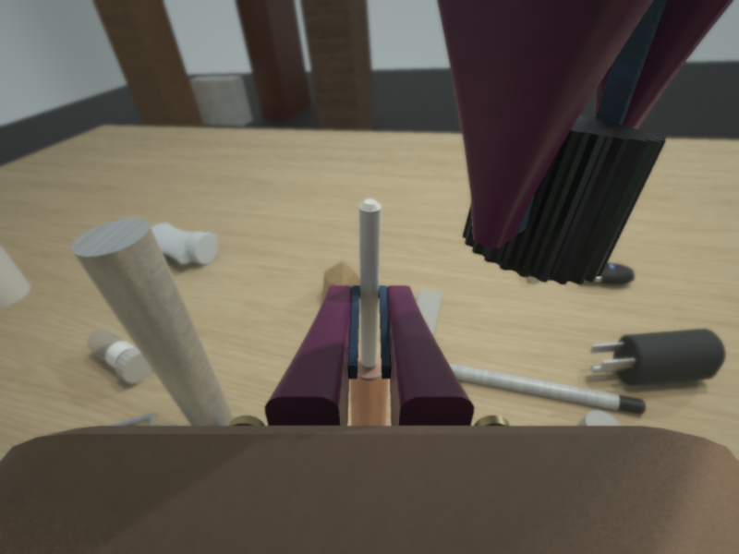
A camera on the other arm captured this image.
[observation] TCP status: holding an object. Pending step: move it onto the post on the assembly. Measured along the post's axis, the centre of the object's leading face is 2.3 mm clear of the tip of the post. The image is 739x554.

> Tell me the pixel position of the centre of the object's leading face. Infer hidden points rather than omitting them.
[529, 249]
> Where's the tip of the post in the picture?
[370, 201]
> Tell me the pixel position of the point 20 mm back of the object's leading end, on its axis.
[570, 137]
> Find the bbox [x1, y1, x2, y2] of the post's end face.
[364, 199, 375, 204]
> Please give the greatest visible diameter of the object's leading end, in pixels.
134 px
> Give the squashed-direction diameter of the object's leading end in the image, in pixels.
47 px
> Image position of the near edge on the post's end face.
[368, 204]
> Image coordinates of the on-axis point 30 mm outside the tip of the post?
[370, 57]
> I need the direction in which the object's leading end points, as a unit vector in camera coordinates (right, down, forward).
[-0.13, 0.86, 0.50]
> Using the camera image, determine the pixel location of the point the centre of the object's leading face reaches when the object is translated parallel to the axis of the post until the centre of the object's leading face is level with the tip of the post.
[526, 259]
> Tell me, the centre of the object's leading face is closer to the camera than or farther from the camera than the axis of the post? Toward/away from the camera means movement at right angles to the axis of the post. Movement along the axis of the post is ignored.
Closer
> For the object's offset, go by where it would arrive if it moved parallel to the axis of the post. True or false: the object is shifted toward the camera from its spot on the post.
True
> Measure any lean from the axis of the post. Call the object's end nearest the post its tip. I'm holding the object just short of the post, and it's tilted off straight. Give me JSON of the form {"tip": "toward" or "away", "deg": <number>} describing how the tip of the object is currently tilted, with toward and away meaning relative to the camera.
{"tip": "toward", "deg": 8.4}
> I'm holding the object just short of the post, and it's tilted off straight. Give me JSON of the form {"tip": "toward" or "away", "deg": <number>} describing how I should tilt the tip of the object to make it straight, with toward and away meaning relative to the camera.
{"tip": "away", "deg": 8.4}
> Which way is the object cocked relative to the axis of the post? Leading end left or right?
Left
